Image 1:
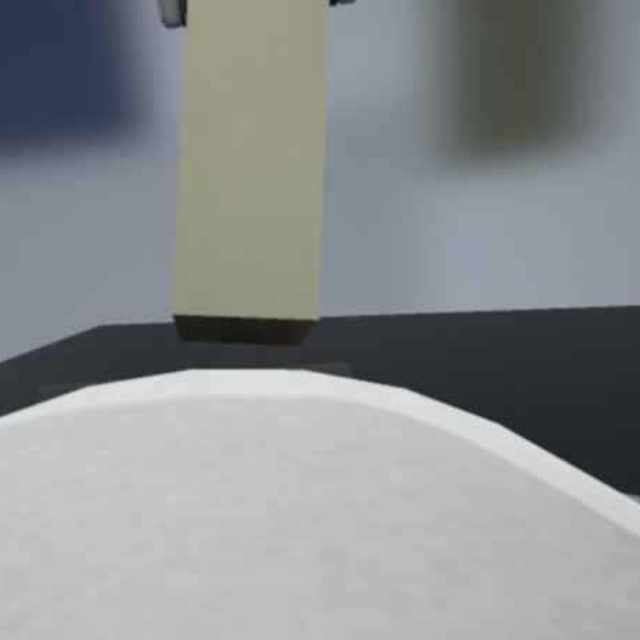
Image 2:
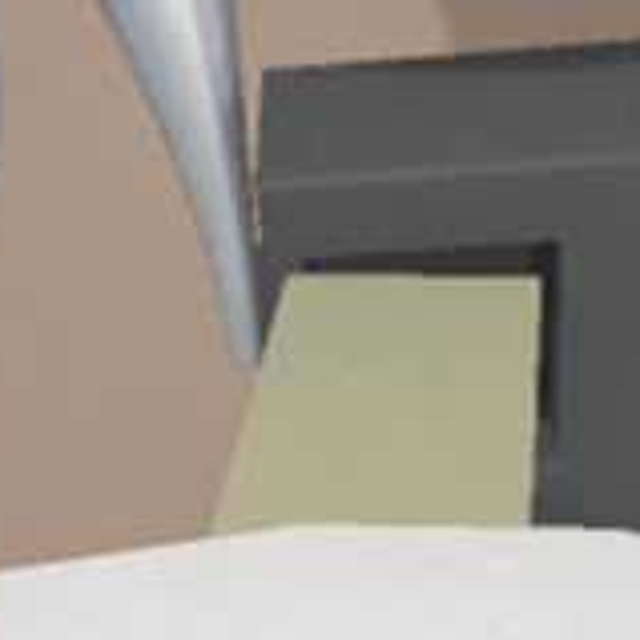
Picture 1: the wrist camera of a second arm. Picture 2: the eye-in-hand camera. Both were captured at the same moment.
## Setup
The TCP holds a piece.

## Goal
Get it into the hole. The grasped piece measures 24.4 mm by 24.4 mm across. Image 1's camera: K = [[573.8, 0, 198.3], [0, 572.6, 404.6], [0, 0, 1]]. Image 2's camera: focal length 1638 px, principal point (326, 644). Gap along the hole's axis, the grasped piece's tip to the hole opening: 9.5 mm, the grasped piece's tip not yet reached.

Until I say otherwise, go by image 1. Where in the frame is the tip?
(241, 331)

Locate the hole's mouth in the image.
(231, 384)

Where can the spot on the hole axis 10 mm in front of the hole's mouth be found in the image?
(227, 333)

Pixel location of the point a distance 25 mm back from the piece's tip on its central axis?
(247, 202)

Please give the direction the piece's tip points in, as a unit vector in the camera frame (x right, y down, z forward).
[-0.05, 1.00, -0.07]

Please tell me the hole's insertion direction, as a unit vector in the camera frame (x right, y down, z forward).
[0.08, 0.99, -0.07]

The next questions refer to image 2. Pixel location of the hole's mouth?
(435, 365)

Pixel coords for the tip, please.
(414, 386)

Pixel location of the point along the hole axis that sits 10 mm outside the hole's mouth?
(440, 414)

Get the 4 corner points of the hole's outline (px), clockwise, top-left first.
(302, 261), (559, 242), (557, 460), (323, 476)

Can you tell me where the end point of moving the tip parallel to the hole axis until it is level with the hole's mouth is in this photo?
(410, 341)

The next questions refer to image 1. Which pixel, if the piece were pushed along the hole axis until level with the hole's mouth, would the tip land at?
(246, 382)

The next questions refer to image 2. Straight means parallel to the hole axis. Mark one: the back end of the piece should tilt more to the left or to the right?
right

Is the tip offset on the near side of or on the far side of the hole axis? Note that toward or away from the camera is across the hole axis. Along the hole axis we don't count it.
Near side

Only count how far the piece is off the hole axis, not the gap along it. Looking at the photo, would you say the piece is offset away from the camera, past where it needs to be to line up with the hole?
No

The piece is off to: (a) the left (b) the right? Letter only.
a
